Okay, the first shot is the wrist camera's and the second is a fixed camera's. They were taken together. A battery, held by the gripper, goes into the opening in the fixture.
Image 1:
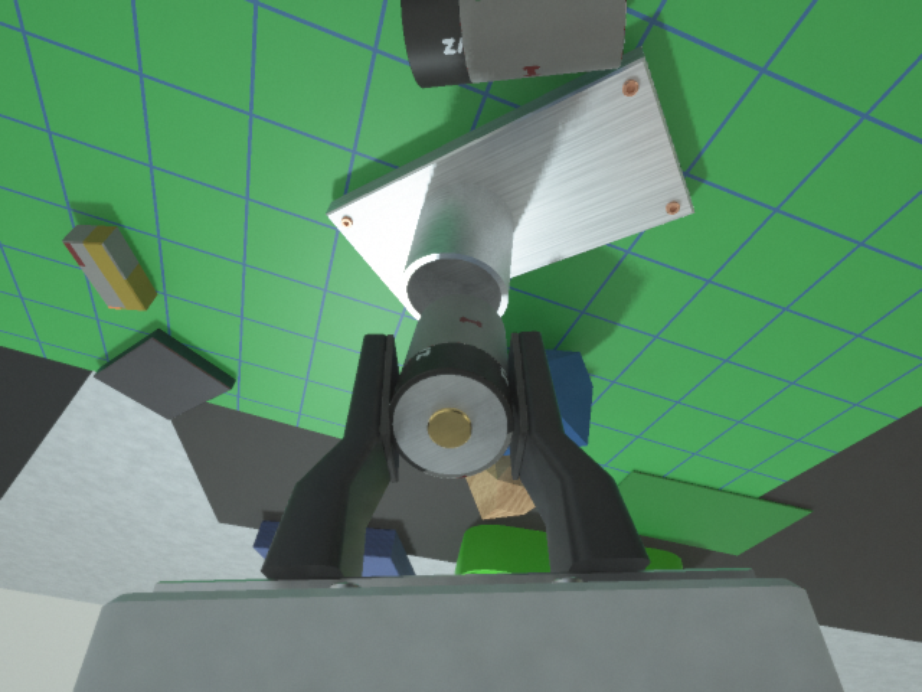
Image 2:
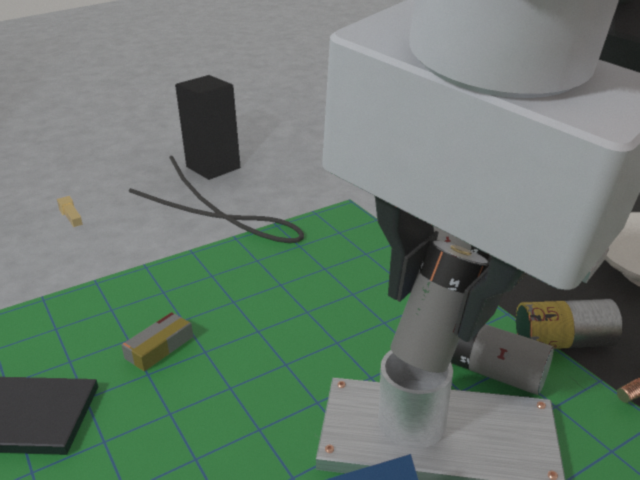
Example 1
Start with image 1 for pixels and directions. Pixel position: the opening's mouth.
x=453, y=295
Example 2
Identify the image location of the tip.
x=460, y=336
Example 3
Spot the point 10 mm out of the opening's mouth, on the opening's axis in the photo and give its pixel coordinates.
x=449, y=320
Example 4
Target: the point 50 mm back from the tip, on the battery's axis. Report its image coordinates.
x=449, y=426
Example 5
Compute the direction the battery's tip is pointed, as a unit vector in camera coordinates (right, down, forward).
[0.04, -0.38, 0.92]
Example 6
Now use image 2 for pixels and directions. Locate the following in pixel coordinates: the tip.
x=418, y=357
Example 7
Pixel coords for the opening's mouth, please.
x=416, y=367
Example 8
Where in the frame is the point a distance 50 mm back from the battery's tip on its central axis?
x=460, y=251
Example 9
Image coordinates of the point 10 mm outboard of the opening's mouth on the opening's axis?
x=418, y=351
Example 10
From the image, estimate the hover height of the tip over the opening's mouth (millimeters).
11.4 mm
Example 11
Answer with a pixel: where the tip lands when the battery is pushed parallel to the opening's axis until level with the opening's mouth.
x=416, y=377
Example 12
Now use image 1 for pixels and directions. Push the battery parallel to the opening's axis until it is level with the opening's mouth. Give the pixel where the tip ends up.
x=464, y=309
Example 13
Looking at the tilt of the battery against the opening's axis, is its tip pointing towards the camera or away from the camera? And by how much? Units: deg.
away, 26°
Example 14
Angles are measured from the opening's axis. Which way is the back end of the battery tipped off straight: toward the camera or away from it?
The back end is tipped toward the camera.
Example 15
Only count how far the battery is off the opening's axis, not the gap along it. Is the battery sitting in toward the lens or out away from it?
out
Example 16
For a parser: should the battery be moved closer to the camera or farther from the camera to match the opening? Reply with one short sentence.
It should be moved closer to the camera.
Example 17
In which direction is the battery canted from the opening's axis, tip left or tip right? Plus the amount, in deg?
0°
